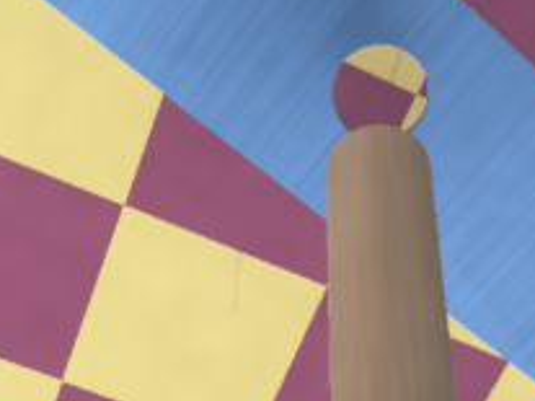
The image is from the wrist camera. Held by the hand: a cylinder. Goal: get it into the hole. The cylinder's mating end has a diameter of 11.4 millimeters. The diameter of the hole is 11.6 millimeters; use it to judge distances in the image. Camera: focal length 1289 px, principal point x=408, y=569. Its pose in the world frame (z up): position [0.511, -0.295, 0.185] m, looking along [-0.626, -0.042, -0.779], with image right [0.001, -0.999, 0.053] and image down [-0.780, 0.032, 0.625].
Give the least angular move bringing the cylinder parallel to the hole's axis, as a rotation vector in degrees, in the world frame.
[0, 11, 0]
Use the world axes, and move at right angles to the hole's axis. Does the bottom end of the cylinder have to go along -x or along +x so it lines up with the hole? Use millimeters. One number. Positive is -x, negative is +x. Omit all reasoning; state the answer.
-2
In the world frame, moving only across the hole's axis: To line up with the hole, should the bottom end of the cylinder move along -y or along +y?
-y
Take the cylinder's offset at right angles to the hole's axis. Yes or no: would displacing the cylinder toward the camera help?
Yes
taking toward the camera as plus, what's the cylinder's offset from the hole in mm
-2 mm
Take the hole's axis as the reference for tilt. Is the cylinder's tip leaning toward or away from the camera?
It's leaning toward the camera.
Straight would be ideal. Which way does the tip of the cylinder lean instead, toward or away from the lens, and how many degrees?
Toward the lens, 11°
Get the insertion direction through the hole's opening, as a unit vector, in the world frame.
[0.00, 0.00, -1.00]
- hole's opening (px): x=380, y=95
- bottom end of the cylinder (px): x=378, y=171
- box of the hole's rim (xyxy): [331, 44, 429, 143]
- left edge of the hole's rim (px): x=332, y=100
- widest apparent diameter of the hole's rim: 99 px
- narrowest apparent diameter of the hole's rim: 97 px
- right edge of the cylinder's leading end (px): x=431, y=167
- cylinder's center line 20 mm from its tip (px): x=386, y=288
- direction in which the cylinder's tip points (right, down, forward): [-0.05, -0.77, 0.64]
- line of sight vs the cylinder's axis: 33°
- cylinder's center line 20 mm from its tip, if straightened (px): x=386, y=252
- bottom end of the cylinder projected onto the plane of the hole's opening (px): x=373, y=110
